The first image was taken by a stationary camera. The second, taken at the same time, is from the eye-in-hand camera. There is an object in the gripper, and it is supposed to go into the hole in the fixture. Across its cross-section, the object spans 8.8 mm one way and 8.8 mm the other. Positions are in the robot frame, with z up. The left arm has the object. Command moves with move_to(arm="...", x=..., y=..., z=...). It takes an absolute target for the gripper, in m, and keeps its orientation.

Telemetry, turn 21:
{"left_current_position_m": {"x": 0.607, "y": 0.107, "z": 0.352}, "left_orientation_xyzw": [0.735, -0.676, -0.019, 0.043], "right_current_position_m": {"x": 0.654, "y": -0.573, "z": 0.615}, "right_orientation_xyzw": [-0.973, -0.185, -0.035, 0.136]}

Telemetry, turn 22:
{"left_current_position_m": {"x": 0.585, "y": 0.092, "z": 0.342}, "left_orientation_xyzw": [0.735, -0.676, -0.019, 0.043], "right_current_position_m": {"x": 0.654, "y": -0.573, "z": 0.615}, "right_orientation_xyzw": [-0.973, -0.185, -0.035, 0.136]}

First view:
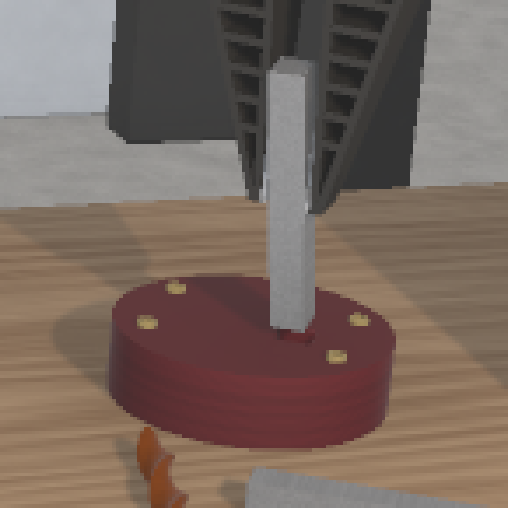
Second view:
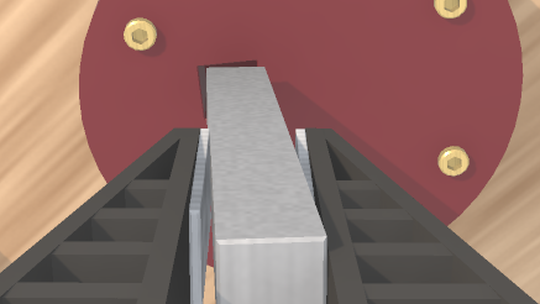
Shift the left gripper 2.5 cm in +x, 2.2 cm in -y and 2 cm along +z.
move_to(arm="left", x=0.610, y=0.070, z=0.362)
